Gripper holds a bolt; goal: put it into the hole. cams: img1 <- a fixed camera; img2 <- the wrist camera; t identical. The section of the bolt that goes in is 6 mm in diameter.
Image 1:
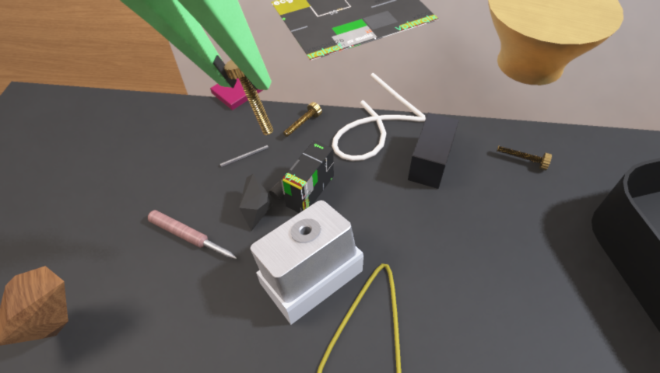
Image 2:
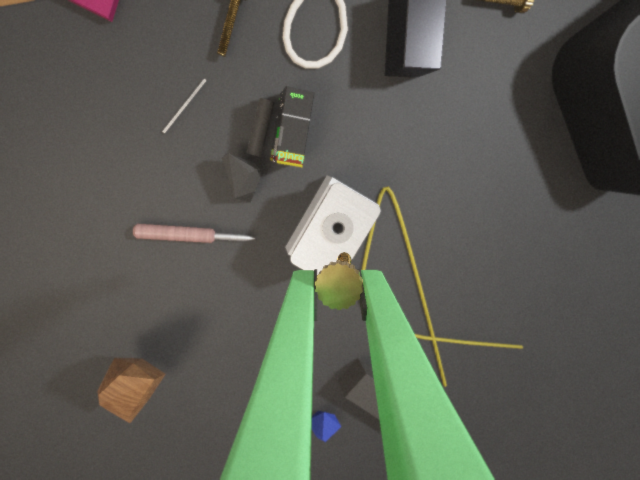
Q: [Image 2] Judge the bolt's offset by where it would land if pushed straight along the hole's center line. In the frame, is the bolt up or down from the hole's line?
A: It's down from the line in the frame.
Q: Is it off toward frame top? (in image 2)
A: No
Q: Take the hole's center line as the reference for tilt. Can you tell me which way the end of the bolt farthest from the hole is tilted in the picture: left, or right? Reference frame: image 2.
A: Left
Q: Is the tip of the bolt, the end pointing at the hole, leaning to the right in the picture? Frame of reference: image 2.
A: Yes
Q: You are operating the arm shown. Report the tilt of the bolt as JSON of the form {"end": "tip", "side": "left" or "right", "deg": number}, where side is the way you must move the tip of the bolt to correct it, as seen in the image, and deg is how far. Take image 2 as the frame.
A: {"end": "tip", "side": "left", "deg": 6.3}
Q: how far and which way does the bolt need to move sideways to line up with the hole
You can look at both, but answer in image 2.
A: 1.6 mm right
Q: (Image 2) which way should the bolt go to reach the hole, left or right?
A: right
